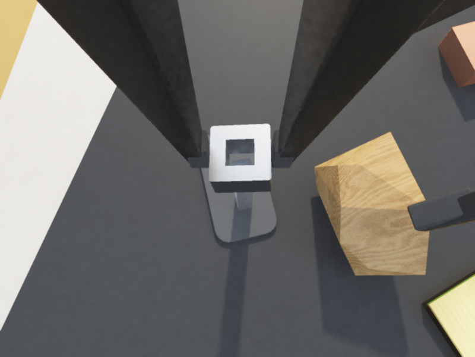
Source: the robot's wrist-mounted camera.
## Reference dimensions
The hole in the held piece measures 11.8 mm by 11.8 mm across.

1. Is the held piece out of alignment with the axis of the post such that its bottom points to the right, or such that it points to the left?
right
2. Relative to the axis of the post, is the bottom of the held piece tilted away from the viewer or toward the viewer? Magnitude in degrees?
toward, 5°
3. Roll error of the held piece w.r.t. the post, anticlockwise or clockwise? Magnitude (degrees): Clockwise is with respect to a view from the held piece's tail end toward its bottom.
clockwise, 13°
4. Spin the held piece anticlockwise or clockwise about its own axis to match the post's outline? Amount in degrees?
anticlockwise, 13°
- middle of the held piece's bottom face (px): (242,165)
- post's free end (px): (242,168)
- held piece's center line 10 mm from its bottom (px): (240,156)
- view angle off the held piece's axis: 24°
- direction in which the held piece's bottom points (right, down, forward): [0.09, 0.35, 0.93]
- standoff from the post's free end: 4 mm
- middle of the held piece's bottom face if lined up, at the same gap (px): (242,165)
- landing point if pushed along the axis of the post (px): (242,169)
